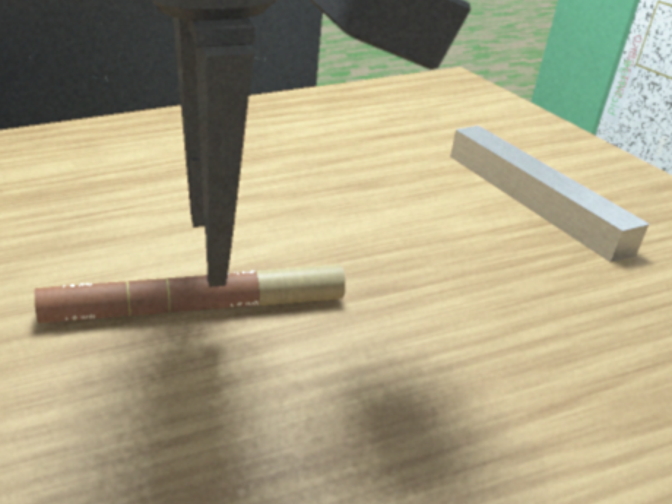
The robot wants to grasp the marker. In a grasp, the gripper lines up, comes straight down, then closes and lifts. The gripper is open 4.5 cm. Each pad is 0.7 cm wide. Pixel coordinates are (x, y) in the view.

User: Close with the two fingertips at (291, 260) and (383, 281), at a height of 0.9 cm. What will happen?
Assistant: It slips out as the fingers close.
